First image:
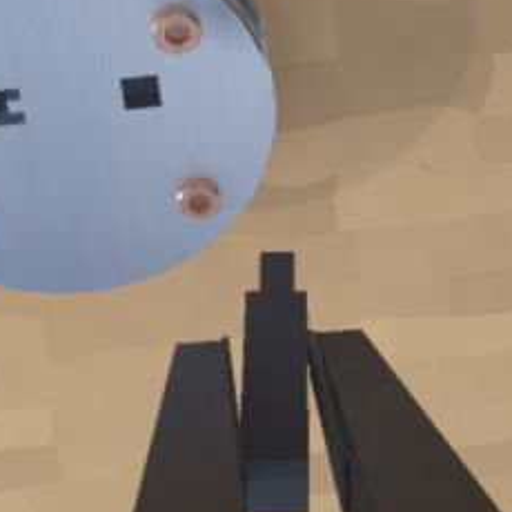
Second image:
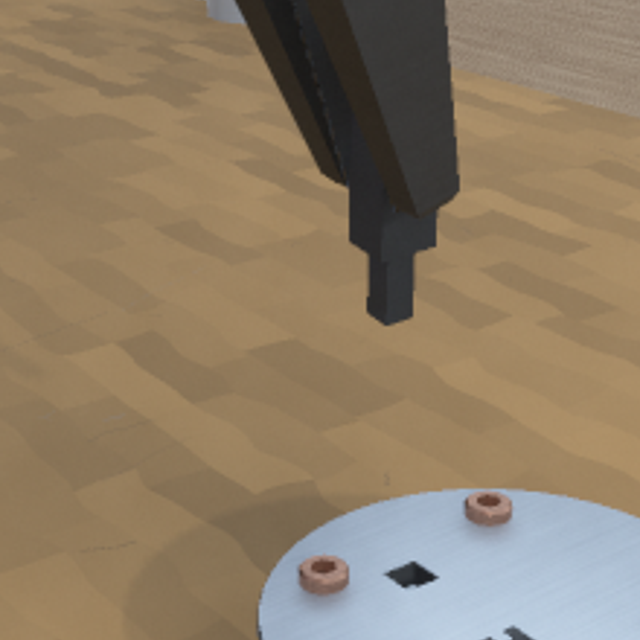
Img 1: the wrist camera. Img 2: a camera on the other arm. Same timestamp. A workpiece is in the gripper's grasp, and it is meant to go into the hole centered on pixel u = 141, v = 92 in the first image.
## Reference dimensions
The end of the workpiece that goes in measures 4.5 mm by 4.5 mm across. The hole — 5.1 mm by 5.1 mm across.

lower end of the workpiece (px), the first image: (277, 264)
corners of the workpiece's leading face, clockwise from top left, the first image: (260, 250), (295, 250), (295, 277), (261, 278)
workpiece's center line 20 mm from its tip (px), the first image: (276, 368)
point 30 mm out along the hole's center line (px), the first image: (147, 226)
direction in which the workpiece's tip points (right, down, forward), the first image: [0.00, -0.64, 0.77]
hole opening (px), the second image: (411, 575)
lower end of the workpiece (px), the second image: (389, 316)
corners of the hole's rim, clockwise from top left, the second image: (384, 573), (414, 561), (438, 577), (408, 590)
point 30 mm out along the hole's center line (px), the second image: (413, 369)
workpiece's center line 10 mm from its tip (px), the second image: (391, 250)
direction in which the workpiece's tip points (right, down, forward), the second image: [0.00, 0.88, 0.47]
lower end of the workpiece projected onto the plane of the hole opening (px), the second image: (389, 508)
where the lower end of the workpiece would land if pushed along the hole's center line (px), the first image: (257, 131)
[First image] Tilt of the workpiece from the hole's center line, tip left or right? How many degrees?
6 deg right
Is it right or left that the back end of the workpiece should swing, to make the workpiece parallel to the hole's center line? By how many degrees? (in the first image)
6 deg right
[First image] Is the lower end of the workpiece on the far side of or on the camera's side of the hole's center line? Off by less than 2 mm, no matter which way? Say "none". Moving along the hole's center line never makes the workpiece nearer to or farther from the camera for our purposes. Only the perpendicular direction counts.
far side
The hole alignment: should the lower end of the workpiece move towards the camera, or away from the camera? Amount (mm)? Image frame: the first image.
8 mm towards
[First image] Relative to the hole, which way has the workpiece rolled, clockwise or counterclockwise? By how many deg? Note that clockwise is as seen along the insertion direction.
3 deg clockwise
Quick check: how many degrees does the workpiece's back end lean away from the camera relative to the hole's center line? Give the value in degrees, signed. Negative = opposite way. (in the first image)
-3
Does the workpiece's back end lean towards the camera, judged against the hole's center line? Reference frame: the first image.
yes
